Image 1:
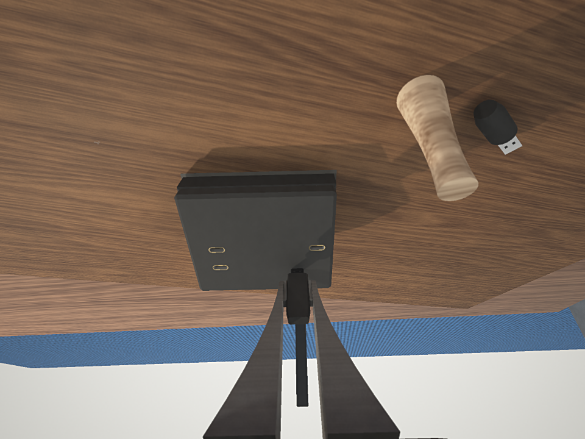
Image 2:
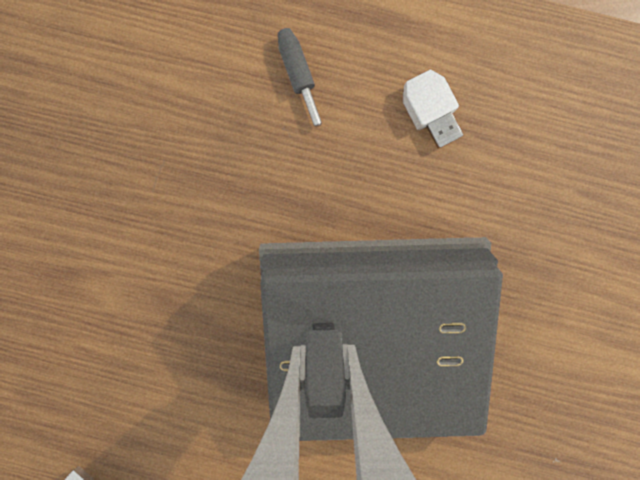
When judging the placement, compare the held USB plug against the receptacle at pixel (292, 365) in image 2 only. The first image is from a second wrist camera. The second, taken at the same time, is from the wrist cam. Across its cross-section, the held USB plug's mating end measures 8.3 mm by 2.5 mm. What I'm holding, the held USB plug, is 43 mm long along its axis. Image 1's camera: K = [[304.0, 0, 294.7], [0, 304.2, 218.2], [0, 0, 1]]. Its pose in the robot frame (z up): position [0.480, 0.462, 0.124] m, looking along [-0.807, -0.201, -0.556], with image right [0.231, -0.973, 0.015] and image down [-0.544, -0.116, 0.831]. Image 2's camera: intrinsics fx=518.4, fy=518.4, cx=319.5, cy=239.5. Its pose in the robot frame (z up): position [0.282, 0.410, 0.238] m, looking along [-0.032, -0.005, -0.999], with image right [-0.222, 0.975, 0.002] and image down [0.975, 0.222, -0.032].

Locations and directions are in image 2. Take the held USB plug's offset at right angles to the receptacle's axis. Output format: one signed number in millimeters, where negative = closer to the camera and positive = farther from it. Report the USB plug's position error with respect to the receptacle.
-18
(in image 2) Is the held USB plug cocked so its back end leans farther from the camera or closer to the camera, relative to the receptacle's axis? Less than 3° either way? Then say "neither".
farther
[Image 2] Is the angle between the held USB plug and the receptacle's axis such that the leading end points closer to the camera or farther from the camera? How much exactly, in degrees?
closer, 7.0°
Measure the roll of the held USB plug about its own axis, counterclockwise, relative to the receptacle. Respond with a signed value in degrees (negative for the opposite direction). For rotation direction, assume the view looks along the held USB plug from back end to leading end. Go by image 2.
0.0
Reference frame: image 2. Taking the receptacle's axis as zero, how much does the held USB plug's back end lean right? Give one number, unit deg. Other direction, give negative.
0.0
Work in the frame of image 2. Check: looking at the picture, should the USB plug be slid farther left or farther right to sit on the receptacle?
Farther left
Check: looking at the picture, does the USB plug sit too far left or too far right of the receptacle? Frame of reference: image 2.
Too far right
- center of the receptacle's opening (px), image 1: [316, 247]
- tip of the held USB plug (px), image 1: [297, 269]
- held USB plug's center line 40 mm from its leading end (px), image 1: [298, 316]
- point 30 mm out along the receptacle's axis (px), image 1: [320, 284]
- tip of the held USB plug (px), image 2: [323, 325]
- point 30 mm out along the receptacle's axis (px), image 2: [289, 417]
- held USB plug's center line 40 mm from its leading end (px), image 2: [325, 404]
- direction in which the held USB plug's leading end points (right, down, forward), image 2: [-0.01, -0.46, 0.89]
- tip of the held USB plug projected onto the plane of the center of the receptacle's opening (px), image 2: [323, 324]
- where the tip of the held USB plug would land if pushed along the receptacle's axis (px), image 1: [297, 269]
